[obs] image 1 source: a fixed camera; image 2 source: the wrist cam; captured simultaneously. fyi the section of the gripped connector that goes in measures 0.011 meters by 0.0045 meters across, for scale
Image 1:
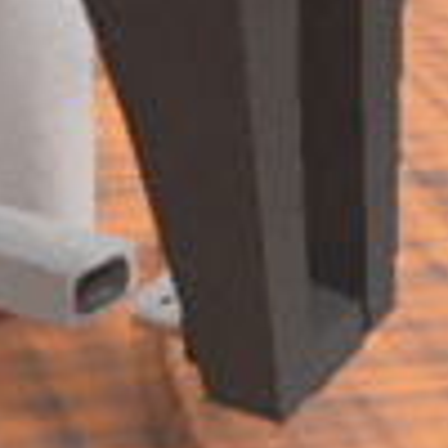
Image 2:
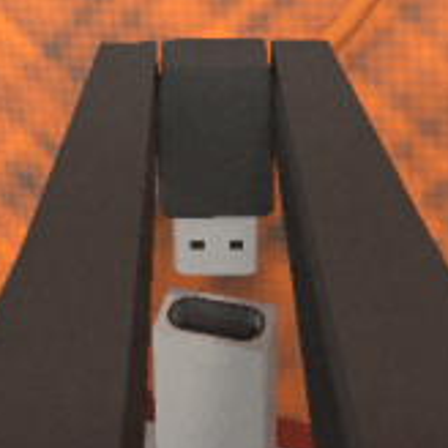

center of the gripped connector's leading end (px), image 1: (152, 296)
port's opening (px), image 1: (101, 285)
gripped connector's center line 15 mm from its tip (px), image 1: (243, 322)
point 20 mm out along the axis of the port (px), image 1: (220, 319)
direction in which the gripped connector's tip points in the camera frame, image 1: [-0.79, -0.31, 0.52]
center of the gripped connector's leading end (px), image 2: (216, 264)
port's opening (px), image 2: (215, 318)
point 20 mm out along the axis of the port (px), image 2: (214, 184)
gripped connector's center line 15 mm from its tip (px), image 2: (215, 160)
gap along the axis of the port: 8.8 mm
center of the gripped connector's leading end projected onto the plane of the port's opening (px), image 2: (217, 322)
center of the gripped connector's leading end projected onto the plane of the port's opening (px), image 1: (100, 281)

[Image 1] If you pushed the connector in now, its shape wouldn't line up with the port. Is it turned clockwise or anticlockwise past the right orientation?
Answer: It's turned anticlockwise past it.

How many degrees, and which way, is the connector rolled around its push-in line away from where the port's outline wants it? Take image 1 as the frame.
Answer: 15° counterclockwise.

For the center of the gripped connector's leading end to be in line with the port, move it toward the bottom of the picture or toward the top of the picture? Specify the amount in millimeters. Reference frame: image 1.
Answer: 0.4 mm down

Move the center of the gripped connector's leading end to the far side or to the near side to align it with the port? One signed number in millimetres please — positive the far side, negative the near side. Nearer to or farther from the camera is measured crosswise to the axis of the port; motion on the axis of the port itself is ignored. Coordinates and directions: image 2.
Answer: +0.7
